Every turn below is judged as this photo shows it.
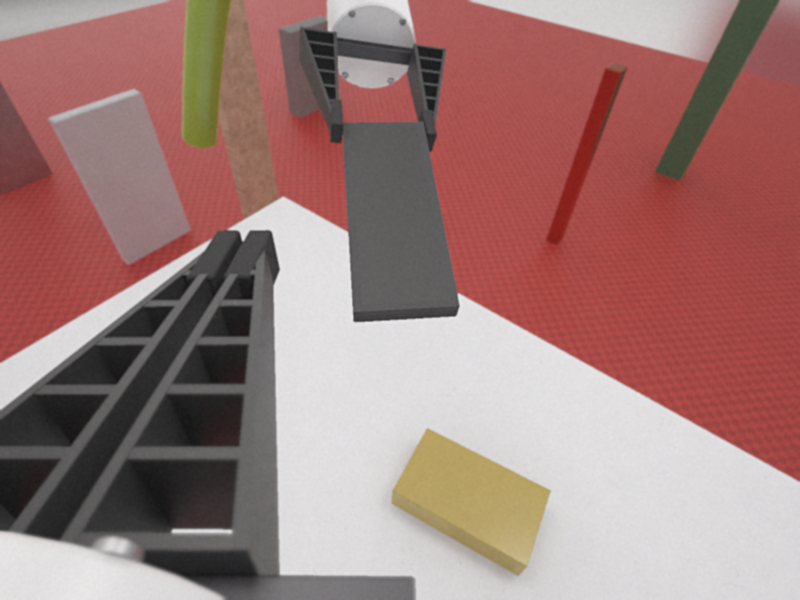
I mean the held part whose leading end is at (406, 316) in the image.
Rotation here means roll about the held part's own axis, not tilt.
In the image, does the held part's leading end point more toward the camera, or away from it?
Toward
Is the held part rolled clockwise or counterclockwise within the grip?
Counterclockwise
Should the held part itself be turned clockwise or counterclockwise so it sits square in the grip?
Clockwise
